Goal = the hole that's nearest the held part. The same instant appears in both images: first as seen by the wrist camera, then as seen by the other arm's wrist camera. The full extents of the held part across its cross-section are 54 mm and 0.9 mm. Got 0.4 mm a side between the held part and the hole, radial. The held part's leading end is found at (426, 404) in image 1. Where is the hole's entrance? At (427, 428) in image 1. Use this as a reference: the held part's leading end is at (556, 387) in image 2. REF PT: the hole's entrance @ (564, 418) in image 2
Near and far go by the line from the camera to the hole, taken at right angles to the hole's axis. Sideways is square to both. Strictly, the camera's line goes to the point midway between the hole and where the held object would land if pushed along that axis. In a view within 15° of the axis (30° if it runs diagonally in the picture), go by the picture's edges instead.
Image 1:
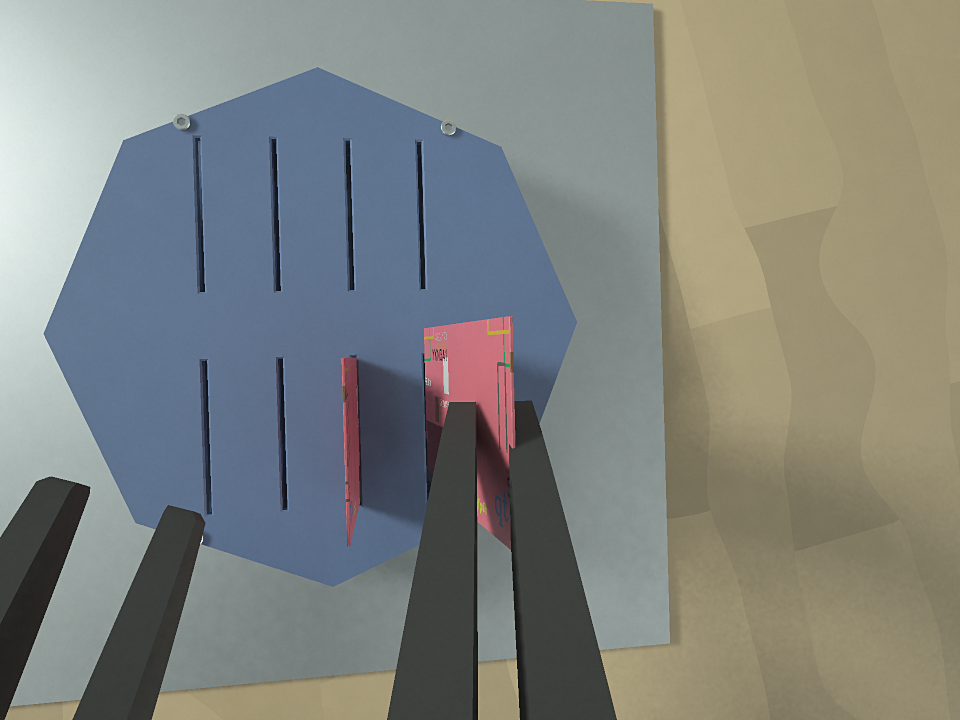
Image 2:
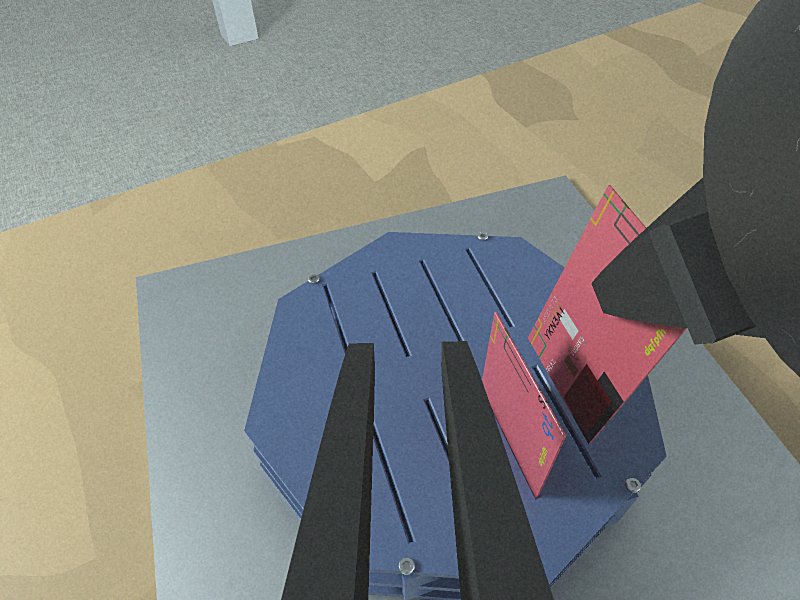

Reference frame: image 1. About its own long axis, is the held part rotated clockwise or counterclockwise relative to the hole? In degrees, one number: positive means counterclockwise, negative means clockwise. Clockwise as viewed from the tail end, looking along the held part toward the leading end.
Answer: 0

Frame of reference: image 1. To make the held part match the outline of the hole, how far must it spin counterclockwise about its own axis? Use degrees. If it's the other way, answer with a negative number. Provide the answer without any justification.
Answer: 0

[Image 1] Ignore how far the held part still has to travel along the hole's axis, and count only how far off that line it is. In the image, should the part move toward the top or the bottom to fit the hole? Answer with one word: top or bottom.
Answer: bottom

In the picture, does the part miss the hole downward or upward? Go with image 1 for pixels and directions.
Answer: It misses upward in the picture.

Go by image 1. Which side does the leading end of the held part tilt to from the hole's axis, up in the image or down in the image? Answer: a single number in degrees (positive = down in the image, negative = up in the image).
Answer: -1

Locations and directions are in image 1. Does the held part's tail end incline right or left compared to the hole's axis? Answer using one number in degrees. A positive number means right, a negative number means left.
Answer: 10

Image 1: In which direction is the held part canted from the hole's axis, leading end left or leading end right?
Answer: left

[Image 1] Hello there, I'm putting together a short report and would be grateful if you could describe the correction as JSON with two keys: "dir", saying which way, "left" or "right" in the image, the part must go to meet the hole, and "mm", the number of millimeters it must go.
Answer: {"dir": "right", "mm": 0.8}

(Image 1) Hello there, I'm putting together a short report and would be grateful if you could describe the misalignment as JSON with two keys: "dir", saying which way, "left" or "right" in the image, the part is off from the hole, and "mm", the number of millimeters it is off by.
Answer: {"dir": "left", "mm": 0.8}

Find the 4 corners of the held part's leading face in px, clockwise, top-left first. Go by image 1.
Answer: (423, 332), (426, 332), (430, 475), (427, 475)

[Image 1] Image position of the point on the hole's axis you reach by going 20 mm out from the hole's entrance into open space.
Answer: (430, 434)

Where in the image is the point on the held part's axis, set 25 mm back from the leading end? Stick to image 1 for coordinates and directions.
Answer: (444, 410)

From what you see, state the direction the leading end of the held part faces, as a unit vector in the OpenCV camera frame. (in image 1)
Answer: [-0.31, -0.01, 0.95]

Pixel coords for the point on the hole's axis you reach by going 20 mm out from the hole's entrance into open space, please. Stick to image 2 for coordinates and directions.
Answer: (574, 394)

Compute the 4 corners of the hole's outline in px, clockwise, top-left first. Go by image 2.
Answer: (533, 368), (537, 367), (598, 474), (595, 475)

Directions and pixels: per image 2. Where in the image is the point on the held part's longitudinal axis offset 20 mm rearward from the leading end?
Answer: (574, 360)

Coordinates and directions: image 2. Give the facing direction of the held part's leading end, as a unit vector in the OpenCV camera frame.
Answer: [-0.16, 0.65, 0.74]

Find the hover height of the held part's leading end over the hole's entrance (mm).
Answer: 9.9 mm

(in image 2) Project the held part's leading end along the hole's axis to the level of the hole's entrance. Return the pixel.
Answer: (552, 399)

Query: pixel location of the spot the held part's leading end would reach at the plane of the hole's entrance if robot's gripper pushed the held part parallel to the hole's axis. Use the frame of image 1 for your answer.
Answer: (425, 402)

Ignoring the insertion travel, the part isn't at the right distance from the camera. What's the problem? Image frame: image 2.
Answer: It's too far from the camera.

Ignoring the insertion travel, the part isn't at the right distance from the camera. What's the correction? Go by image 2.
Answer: Bring it closer to the camera.
